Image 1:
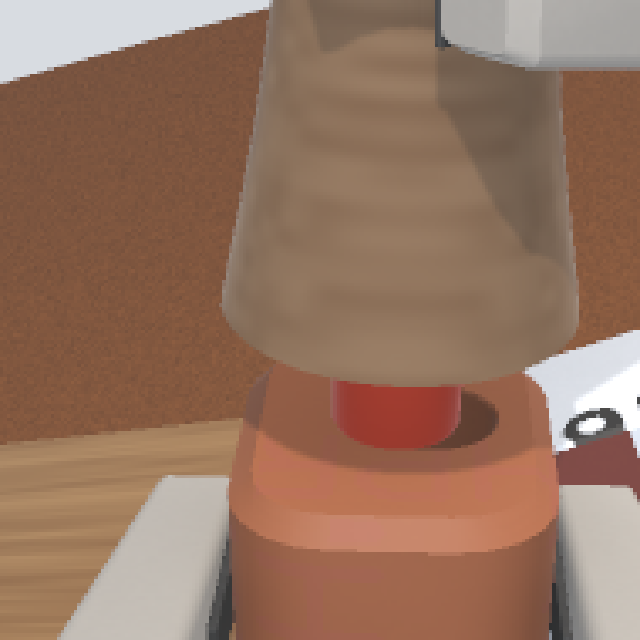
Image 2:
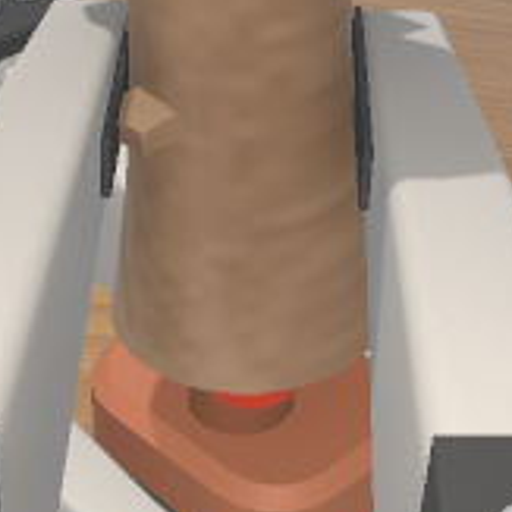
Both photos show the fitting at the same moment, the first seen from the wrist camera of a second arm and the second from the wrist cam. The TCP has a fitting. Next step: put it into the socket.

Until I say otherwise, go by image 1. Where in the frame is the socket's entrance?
(430, 416)
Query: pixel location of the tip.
(395, 418)
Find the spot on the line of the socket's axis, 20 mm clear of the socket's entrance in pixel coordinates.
(437, 179)
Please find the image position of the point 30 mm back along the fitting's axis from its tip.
(412, 51)
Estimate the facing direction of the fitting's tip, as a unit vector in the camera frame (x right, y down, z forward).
[-0.03, 0.87, 0.49]
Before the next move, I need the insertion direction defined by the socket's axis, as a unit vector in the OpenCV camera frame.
[0.00, 0.89, 0.46]
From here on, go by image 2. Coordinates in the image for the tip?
(253, 376)
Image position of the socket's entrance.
(240, 397)
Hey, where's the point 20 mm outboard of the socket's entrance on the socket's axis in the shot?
(242, 240)
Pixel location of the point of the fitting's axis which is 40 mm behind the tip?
(240, 35)
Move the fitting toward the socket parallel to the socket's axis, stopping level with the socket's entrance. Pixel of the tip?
(253, 379)
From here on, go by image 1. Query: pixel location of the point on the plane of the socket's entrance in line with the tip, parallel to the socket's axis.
(395, 421)
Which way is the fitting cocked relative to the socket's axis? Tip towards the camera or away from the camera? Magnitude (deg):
away, 2°
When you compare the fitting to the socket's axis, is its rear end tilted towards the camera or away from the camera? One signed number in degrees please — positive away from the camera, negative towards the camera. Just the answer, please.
-2
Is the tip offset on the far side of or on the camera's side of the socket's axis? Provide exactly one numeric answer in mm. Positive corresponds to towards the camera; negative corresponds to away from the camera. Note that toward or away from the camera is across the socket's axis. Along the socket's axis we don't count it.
1
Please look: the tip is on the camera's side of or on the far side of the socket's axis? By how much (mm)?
camera's side, 1 mm
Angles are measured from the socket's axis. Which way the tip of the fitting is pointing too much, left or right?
It points too much to the left.
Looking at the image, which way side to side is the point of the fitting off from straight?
Left
